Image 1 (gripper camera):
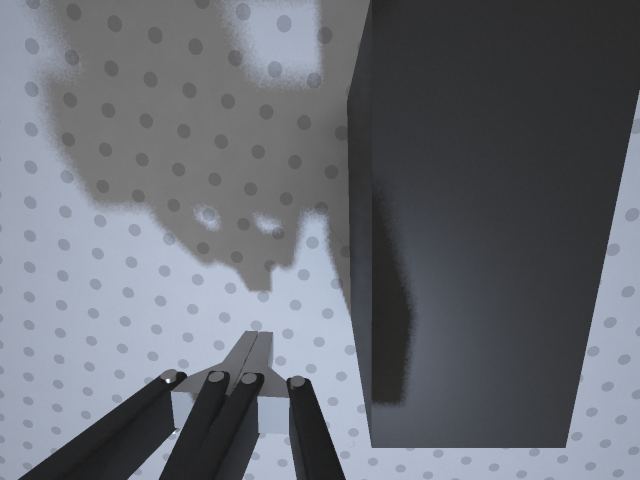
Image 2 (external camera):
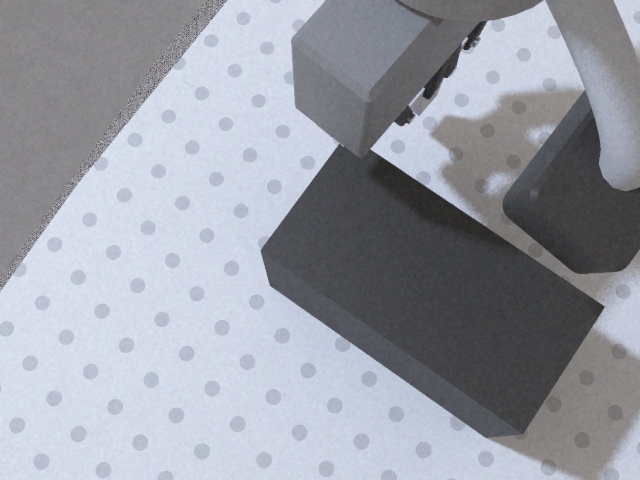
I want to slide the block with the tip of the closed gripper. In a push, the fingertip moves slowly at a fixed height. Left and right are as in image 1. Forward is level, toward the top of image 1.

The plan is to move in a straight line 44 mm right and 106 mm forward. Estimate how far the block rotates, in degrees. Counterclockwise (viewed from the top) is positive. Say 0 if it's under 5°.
-18
